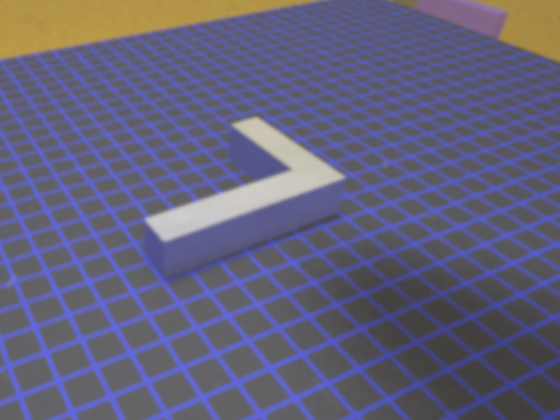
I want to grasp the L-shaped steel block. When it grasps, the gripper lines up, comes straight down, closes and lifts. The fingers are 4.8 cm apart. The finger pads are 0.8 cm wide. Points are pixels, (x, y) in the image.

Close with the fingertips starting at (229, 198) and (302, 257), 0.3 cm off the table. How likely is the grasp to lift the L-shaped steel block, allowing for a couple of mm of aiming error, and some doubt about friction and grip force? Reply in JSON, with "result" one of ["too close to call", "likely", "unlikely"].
{"result": "likely"}
